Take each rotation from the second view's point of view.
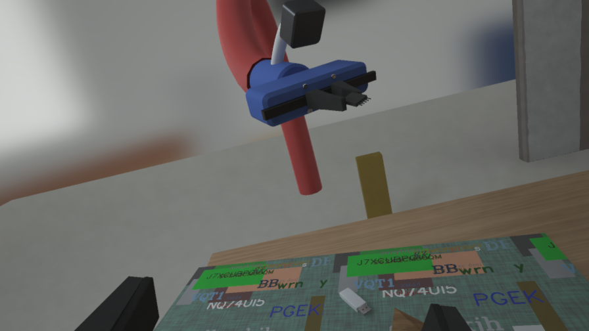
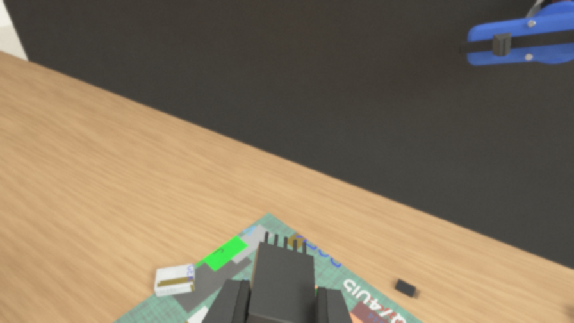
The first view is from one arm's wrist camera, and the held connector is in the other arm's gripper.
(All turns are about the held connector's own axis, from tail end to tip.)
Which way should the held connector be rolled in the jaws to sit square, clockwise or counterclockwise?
counterclockwise
